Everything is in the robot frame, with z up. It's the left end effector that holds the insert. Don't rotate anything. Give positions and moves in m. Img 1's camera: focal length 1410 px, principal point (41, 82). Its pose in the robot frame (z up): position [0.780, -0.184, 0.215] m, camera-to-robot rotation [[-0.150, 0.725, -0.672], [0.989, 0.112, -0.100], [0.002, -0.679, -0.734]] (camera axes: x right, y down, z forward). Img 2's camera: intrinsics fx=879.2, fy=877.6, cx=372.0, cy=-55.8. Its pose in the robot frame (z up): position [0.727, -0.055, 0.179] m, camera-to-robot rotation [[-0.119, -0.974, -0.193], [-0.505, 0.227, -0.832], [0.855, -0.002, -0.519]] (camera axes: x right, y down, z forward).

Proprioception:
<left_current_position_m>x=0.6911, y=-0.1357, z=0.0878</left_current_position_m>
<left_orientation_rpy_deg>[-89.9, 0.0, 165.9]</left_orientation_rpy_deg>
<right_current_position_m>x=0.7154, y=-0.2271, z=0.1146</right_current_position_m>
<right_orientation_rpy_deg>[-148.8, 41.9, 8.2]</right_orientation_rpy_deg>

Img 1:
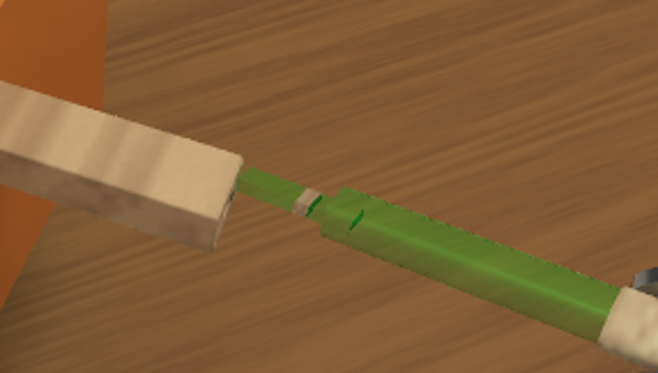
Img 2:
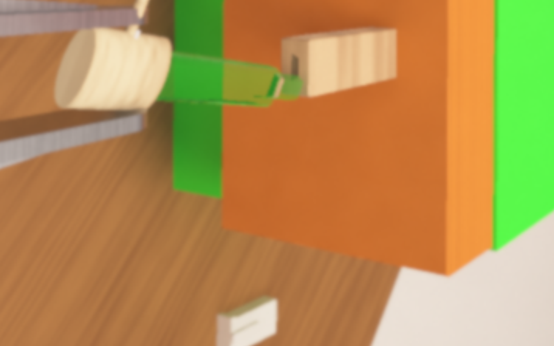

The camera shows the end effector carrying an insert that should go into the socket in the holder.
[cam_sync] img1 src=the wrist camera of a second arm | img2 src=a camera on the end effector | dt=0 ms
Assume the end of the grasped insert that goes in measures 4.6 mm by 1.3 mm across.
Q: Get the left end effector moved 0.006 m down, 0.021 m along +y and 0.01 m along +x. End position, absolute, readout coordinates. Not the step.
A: x=0.7011, y=-0.1147, z=0.0818
